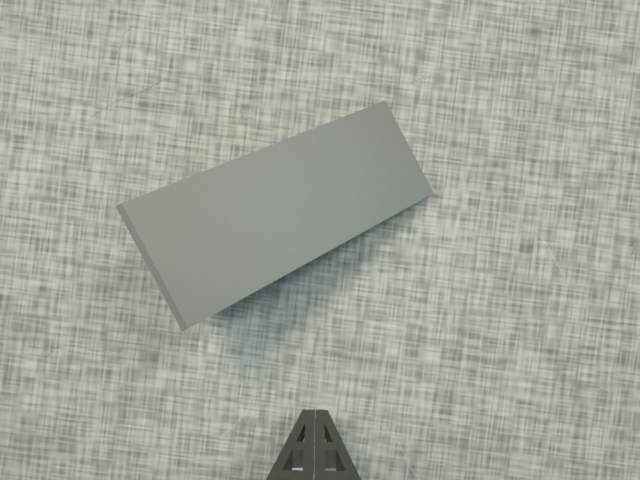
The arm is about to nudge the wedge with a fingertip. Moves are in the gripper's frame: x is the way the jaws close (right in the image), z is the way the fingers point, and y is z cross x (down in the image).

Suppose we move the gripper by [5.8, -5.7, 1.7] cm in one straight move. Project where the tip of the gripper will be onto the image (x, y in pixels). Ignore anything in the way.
[472, 260]

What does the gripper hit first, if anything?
Nothing
